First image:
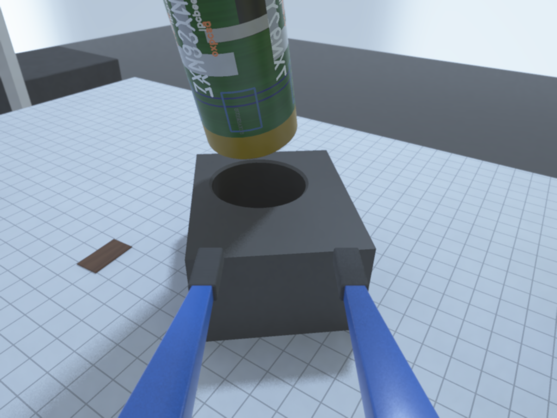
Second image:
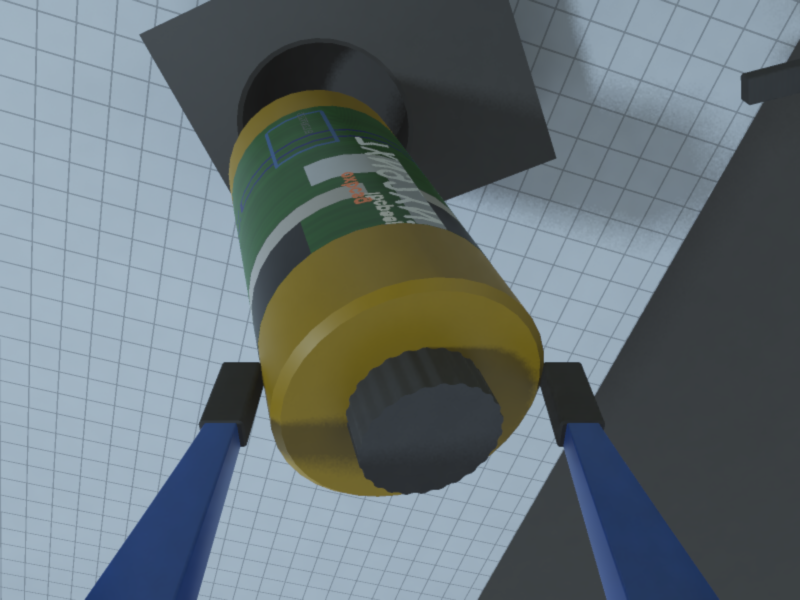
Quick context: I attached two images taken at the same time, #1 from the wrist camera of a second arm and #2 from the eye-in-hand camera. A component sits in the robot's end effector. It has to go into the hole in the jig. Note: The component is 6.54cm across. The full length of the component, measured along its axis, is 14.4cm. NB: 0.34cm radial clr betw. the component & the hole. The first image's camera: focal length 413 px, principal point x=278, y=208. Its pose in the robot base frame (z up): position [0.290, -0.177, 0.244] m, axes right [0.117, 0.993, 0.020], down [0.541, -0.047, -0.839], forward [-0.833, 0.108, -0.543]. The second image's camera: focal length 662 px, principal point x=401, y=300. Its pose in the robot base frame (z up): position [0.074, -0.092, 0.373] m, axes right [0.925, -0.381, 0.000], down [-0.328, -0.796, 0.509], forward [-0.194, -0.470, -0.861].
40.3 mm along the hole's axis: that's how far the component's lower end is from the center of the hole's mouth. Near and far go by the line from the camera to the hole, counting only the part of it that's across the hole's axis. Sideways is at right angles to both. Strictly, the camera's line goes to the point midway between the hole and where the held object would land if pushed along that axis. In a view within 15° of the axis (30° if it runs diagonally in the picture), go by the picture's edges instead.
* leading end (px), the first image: x=252, y=131
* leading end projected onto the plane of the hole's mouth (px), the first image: x=253, y=180
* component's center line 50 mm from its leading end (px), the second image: x=342, y=235
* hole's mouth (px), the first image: x=259, y=181
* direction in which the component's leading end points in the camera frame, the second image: [-0.28, -0.55, 0.79]
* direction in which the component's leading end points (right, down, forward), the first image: [0.13, 0.67, 0.73]
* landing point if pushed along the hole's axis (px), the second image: x=326, y=142

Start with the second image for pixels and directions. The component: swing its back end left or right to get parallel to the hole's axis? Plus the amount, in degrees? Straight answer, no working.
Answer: left, 16°

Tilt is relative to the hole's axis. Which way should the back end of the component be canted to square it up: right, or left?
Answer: It should be canted left.

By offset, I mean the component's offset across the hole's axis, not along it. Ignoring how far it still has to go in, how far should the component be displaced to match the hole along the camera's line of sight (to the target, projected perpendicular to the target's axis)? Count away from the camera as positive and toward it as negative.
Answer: -4.3 mm

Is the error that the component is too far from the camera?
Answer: Yes
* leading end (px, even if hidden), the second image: x=316, y=173
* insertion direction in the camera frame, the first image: [-0.02, 0.84, 0.54]
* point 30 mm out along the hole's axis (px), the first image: x=258, y=145

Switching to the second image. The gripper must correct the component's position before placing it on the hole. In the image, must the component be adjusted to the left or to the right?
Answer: To the left

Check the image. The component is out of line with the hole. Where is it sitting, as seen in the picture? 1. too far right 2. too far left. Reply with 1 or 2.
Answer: 1
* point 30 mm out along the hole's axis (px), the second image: x=317, y=153
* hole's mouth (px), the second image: x=325, y=131
